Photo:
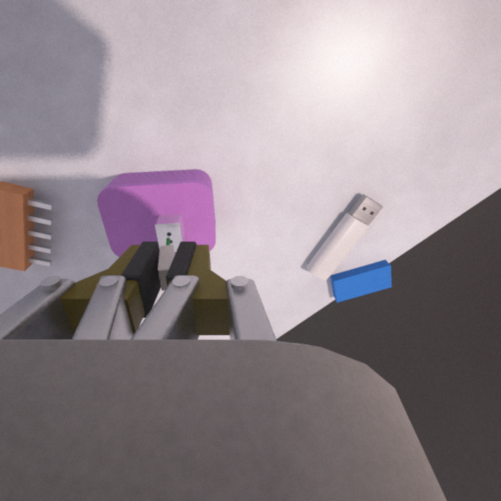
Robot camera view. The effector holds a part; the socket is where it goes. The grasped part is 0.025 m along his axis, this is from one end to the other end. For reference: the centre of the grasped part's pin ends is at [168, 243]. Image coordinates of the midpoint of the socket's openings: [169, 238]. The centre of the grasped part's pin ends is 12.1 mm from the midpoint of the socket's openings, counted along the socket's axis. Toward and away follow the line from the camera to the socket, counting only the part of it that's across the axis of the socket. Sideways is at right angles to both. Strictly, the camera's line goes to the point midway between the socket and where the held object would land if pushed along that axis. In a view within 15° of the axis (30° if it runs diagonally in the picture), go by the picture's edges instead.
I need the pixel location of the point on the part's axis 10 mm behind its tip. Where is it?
[168, 256]
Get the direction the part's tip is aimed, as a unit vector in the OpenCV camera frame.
[-0.21, -0.48, 0.85]
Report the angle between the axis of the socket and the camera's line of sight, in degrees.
29
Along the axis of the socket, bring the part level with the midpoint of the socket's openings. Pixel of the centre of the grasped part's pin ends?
[172, 229]
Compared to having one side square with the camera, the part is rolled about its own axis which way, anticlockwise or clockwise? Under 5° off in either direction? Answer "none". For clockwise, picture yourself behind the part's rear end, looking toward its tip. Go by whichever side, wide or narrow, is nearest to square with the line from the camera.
anticlockwise
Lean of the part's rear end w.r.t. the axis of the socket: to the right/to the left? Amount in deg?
6° right
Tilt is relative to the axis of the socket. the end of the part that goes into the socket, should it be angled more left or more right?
right
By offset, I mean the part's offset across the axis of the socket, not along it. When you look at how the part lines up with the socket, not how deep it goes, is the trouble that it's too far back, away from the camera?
No
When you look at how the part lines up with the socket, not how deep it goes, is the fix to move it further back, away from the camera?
Yes
